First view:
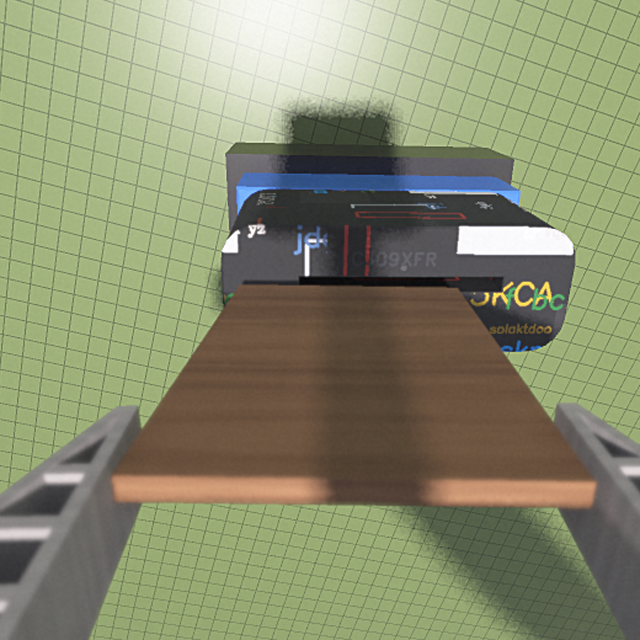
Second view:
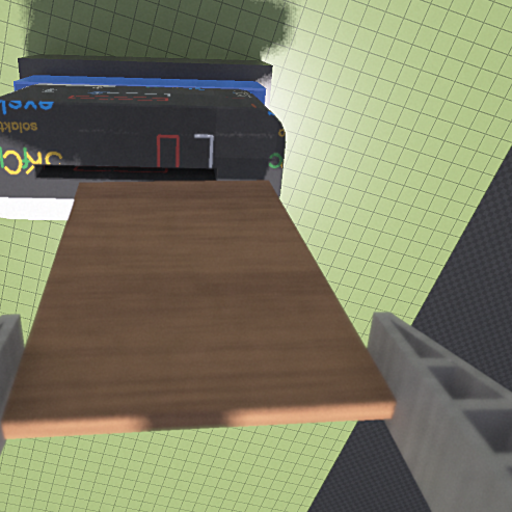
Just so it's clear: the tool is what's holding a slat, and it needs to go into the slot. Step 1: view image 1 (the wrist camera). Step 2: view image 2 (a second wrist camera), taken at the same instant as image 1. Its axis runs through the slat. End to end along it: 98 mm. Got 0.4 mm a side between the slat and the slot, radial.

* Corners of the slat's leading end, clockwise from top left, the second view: (79, 182), (268, 180), (267, 191), (80, 193)
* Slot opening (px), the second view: (126, 173)

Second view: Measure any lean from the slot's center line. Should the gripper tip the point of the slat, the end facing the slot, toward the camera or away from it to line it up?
Away from it

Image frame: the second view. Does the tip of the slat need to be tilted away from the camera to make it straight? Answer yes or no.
yes
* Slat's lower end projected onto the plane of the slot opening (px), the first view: (346, 280)
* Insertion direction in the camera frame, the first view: [-0.07, -0.38, 0.92]
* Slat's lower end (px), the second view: (175, 186)
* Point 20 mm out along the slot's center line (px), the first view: (413, 309)
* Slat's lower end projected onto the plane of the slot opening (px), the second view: (176, 178)

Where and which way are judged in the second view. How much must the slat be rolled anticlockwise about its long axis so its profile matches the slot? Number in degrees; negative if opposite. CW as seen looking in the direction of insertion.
-1

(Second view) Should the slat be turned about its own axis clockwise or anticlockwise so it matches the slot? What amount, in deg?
1 degree clockwise
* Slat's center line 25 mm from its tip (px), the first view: (349, 319)
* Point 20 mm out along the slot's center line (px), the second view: (119, 190)
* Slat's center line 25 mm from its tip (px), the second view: (179, 219)
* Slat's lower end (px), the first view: (348, 292)
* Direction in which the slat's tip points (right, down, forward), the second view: [-0.08, -0.47, 0.88]

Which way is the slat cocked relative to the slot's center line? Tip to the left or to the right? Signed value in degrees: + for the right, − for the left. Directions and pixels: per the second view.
-5

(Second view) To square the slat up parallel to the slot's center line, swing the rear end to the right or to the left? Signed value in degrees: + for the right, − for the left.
-5
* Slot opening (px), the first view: (402, 284)

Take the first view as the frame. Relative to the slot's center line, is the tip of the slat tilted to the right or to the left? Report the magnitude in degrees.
2 degrees right
